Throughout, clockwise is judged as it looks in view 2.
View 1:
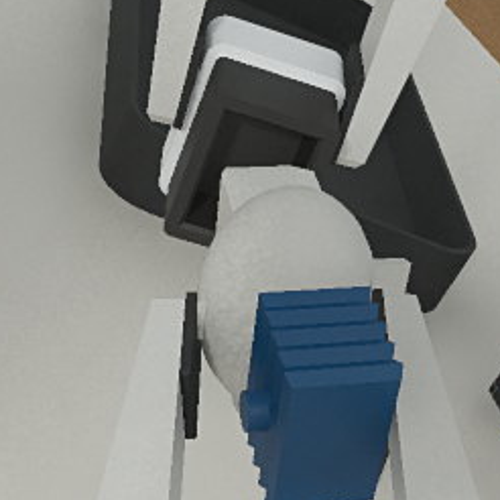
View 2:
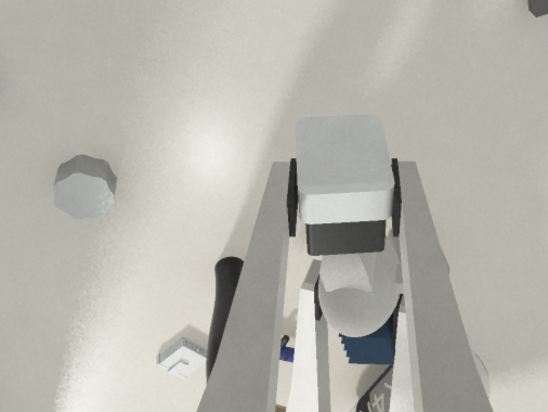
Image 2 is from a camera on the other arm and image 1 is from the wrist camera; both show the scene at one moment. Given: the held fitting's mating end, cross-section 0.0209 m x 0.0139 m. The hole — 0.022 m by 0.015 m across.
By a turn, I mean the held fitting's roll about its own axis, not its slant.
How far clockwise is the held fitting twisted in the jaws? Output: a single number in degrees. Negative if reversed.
-7
